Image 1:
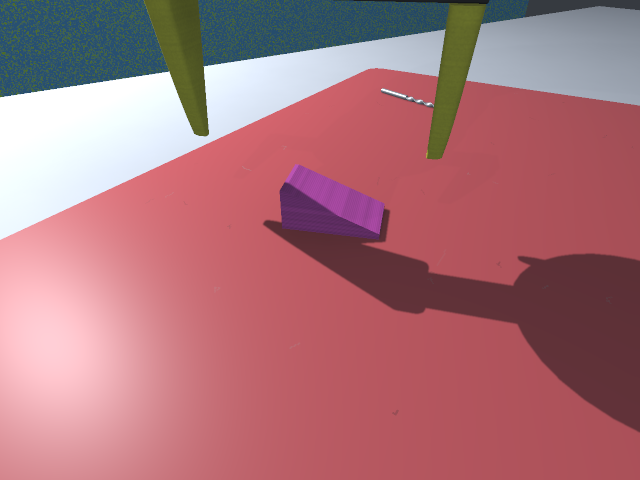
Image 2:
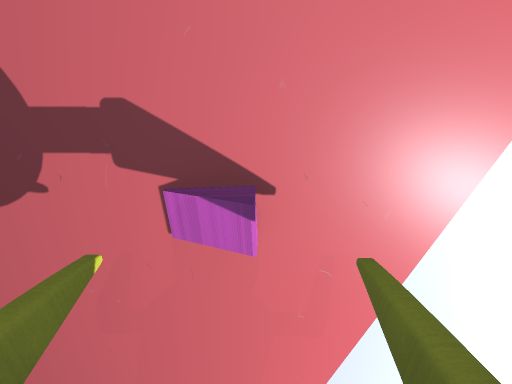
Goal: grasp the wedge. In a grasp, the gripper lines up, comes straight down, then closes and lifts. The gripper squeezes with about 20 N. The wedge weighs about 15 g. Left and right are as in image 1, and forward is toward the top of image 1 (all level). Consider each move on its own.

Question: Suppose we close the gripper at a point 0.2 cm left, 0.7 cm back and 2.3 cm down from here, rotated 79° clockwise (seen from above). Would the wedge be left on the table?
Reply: No.

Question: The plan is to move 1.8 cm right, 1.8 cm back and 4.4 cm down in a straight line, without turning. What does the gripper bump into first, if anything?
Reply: The table
